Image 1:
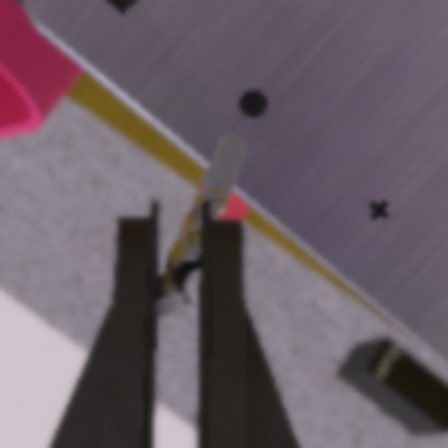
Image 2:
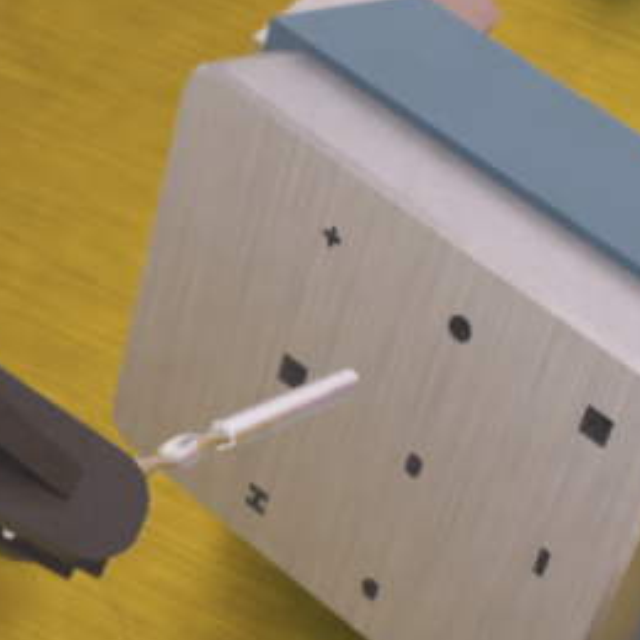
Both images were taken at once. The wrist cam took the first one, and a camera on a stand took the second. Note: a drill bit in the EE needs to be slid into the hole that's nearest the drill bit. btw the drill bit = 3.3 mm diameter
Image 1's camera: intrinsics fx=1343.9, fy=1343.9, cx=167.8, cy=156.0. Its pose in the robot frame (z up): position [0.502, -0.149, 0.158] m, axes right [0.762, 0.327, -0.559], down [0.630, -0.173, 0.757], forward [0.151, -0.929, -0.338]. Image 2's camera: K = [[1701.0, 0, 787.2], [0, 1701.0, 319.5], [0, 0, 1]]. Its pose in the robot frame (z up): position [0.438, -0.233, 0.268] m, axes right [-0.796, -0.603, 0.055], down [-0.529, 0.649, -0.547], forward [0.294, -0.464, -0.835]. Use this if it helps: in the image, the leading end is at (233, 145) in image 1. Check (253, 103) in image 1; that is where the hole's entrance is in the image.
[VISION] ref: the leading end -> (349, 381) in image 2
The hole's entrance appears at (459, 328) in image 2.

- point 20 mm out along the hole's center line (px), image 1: (261, 140)
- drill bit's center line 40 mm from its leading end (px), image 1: (182, 268)
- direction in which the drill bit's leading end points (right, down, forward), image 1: [0.15, -0.27, 0.95]
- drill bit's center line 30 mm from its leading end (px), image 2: (163, 461)
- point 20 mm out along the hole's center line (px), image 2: (347, 375)
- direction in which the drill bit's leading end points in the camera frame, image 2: [0.37, -0.22, 0.90]
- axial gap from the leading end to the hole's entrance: 23.2 mm
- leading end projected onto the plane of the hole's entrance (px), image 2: (479, 326)
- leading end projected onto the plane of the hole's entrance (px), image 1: (227, 102)

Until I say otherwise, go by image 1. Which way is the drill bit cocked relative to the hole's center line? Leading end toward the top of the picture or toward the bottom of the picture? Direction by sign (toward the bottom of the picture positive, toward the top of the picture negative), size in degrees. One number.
-1

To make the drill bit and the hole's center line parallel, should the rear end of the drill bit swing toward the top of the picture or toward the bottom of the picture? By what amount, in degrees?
up, 1 degree

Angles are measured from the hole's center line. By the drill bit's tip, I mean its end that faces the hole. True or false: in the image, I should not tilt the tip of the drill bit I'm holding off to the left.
False

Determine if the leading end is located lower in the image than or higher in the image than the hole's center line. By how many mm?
higher, 0.1 mm
